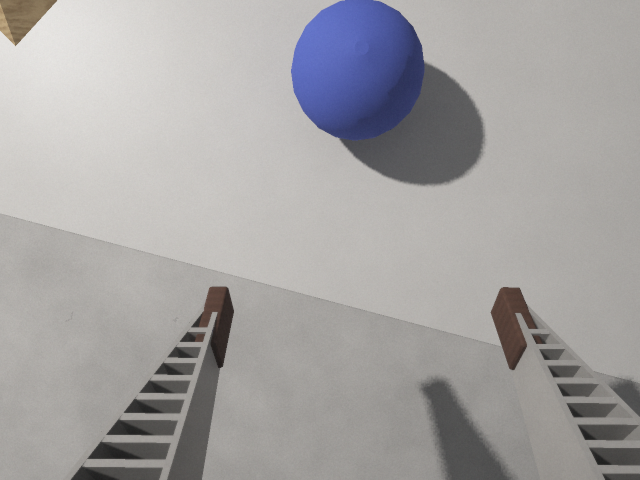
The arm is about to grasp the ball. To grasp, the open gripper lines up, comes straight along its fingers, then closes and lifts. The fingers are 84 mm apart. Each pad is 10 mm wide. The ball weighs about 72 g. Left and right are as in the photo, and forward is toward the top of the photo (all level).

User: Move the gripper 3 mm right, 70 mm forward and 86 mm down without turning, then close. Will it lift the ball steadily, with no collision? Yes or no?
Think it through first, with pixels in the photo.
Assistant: Open fingertips: (275, 131) and (441, 130)
Their height above the table: 15 mm
Way in: clear.
The fingers overlap it by 17 mm from their tips.
They meet a corner or a slope.
That's too steep for friction to hold.
Answer: No

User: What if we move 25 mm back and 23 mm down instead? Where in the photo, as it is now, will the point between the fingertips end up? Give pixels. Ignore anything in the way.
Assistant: (357, 353)

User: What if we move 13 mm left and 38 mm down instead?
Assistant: (323, 281)

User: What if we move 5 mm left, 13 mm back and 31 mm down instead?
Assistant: (344, 317)

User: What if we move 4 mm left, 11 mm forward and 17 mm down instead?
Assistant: (348, 260)

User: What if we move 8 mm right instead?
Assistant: (388, 299)

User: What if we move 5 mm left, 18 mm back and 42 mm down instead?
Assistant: (341, 322)

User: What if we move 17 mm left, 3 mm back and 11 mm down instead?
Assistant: (310, 300)
